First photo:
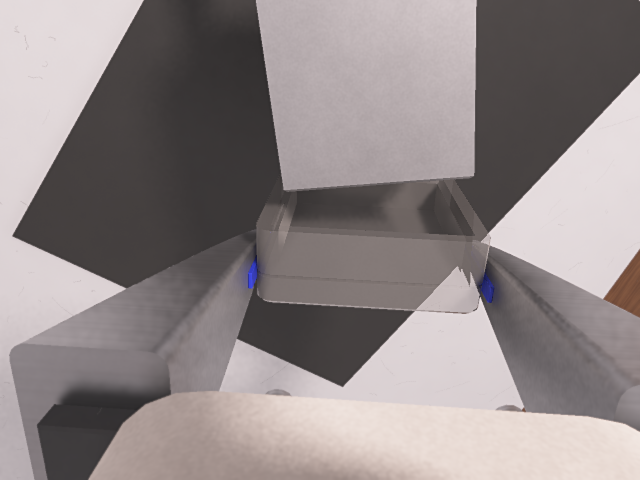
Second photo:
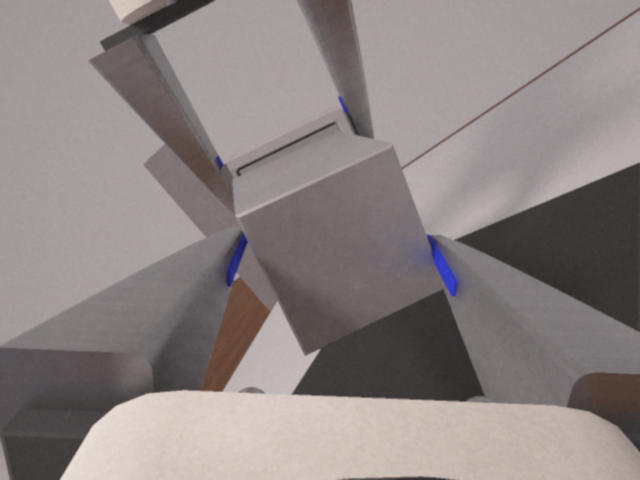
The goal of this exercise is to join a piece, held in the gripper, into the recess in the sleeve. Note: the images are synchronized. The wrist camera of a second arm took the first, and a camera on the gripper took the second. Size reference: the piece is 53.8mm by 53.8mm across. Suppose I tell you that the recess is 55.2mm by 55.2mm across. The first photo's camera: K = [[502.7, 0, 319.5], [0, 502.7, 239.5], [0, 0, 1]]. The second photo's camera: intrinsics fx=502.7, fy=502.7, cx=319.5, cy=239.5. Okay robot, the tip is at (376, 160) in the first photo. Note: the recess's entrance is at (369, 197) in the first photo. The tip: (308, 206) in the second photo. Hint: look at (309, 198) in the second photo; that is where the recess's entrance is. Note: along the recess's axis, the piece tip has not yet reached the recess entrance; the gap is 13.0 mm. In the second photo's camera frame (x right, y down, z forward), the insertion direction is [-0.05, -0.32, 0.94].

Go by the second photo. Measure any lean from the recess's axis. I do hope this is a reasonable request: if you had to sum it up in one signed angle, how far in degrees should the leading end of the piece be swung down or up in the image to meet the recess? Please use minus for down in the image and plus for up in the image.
+4.1°

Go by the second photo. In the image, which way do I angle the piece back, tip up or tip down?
Tip up

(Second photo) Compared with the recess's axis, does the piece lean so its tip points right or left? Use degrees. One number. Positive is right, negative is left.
-7.3

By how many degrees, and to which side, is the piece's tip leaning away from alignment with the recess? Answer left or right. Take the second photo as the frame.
7.3 degrees, left

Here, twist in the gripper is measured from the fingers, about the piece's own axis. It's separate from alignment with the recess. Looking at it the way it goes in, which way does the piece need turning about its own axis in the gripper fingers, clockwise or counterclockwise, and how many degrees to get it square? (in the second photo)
26.0° clockwise

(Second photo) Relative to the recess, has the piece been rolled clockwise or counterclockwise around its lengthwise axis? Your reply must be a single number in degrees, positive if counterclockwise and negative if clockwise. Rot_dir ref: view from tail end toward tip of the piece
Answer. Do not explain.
-2.4

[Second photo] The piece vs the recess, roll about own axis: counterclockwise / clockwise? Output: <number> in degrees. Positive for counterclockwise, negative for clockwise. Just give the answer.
-2.4
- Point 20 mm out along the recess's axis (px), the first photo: (373, 139)
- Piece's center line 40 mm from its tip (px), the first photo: (367, 31)
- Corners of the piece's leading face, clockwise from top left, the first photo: (309, 148), (446, 136), (470, 178), (287, 191)
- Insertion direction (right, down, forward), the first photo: [-0.03, 0.92, 0.40]
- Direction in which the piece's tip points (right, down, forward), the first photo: [0.11, 0.91, 0.40]
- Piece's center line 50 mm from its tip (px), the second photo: (328, 231)
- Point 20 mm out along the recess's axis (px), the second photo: (311, 209)
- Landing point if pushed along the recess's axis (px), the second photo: (307, 200)
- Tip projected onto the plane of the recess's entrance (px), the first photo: (373, 197)

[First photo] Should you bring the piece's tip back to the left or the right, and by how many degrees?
The left, 8.3°

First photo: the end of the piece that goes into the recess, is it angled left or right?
right

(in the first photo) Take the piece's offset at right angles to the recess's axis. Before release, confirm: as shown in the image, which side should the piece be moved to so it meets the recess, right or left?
Left

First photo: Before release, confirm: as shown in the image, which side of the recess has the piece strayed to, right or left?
Right
